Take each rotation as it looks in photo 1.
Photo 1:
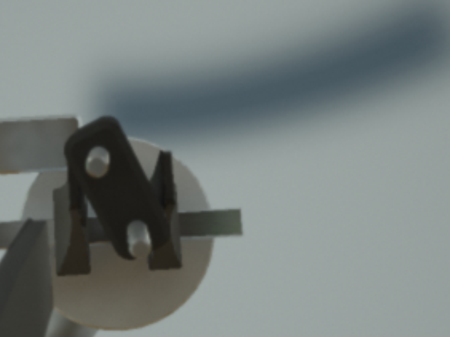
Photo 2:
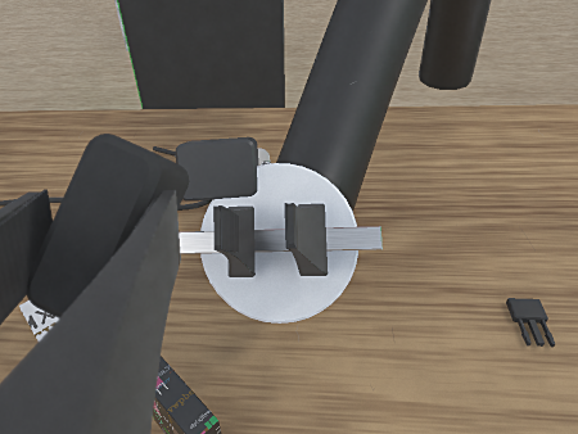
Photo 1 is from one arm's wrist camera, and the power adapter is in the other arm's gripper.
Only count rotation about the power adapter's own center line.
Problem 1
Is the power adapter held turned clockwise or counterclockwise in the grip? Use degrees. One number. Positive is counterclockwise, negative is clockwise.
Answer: 24

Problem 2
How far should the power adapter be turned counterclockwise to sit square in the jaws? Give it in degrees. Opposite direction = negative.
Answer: -24
